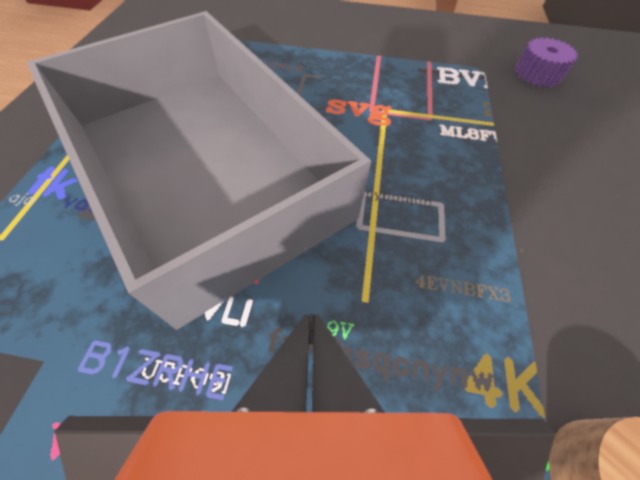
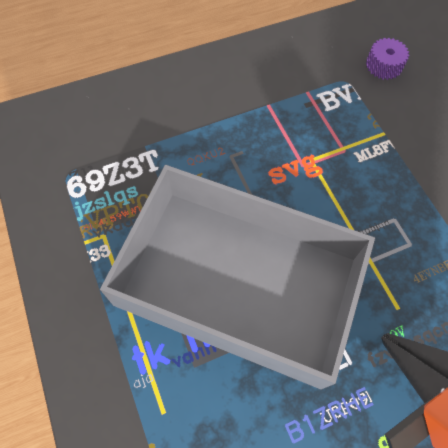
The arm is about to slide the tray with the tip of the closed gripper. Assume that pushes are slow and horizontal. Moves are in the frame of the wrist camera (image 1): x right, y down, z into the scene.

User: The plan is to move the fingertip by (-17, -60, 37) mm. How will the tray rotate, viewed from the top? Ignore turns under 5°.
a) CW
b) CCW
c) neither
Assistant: b

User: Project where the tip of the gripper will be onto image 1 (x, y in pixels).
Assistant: (286, 211)

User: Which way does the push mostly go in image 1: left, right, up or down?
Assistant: up

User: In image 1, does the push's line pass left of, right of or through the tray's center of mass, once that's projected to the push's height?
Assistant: Right of it
